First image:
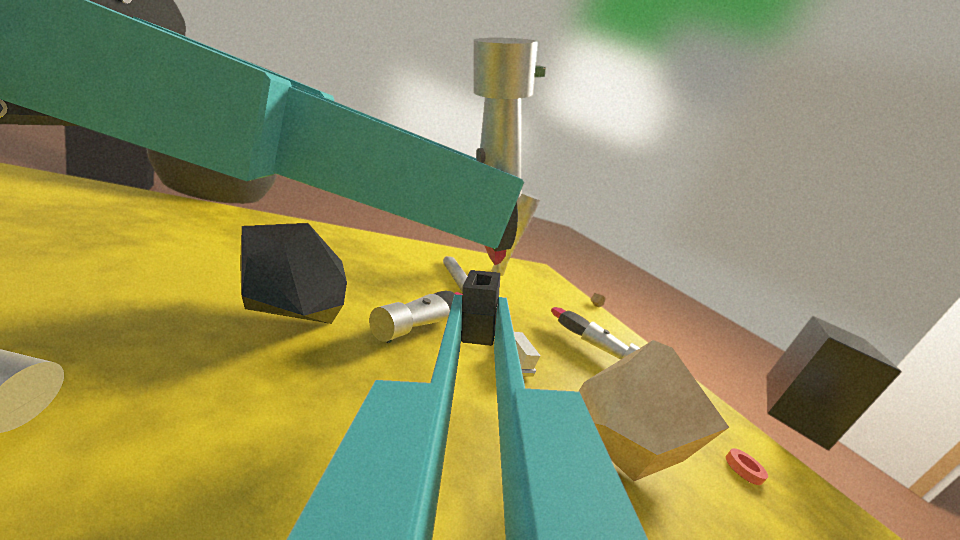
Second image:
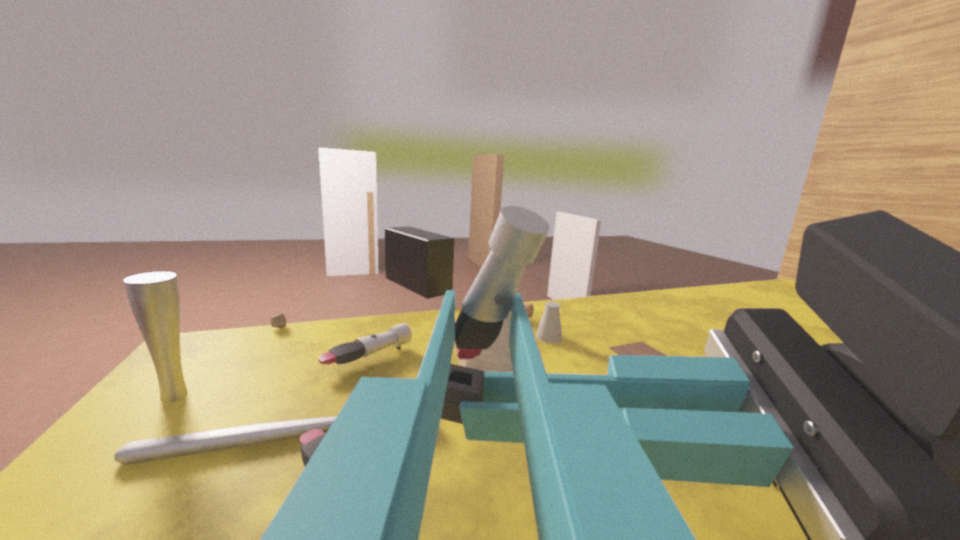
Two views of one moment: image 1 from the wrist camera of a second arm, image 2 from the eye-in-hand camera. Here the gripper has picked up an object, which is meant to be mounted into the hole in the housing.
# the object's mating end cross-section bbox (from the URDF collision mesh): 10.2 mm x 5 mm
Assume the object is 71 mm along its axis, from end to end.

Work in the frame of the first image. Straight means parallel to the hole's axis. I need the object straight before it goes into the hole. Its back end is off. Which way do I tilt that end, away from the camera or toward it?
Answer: Away from the camera.

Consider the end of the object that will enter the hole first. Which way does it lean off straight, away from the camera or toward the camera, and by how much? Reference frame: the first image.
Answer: Away from the camera, 16°

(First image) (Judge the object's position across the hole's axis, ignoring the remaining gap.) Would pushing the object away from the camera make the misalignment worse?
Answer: No

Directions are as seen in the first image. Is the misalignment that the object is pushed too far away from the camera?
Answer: No

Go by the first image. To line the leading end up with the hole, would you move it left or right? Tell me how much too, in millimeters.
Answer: 4 mm left

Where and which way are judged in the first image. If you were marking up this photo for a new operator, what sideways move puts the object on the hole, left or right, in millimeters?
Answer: Left, 4 mm

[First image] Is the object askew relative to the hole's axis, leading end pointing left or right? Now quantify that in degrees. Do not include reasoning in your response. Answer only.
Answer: 1° right

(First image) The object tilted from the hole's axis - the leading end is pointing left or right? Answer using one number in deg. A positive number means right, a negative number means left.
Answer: 1

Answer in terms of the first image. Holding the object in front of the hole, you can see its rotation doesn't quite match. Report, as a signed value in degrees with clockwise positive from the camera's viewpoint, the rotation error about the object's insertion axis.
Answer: -29 degrees

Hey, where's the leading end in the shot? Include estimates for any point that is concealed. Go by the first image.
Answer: (495, 260)

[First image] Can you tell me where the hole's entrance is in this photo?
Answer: (482, 279)

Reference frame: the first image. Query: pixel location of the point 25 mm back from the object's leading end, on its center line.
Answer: (497, 200)

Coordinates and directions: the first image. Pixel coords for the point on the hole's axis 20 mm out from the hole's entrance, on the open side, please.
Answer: (485, 229)

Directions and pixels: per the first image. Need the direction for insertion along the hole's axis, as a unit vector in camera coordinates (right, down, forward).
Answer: [-0.05, 0.93, 0.36]

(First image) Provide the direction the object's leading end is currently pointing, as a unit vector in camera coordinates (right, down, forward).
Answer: [-0.02, 0.79, 0.61]

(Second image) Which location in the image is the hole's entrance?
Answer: (460, 377)

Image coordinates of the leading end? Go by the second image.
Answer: (464, 356)

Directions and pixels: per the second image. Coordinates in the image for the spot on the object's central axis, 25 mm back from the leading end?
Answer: (482, 316)

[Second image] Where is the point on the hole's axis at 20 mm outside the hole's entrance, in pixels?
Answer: (461, 344)

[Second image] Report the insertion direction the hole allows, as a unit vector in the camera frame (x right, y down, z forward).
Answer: [-0.04, 0.84, 0.54]

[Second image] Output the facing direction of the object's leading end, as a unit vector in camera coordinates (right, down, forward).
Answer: [-0.31, 0.77, 0.56]

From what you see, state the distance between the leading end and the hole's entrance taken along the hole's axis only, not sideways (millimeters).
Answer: 8

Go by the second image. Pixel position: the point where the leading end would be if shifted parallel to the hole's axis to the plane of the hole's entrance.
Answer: (464, 369)

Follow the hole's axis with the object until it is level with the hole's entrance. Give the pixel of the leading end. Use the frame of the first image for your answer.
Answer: (493, 280)
